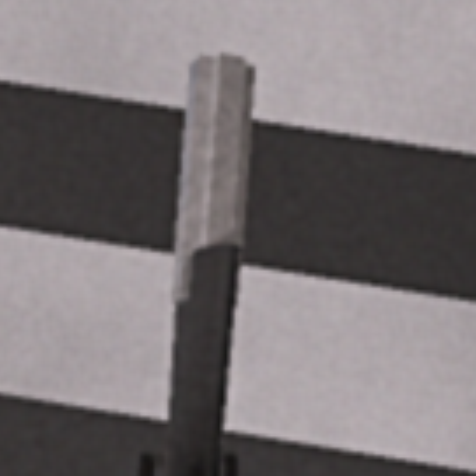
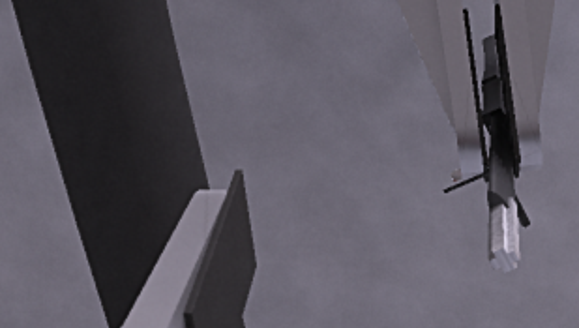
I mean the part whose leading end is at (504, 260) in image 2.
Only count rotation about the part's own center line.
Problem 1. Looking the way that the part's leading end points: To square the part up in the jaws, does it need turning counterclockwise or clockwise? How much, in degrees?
counterclockwise, 19°

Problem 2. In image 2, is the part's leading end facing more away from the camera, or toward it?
toward

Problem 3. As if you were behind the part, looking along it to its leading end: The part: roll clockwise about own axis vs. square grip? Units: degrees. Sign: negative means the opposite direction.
19

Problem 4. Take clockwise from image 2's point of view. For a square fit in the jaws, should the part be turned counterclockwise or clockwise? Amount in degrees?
clockwise, 19°

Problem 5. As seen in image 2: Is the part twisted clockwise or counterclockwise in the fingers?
counterclockwise
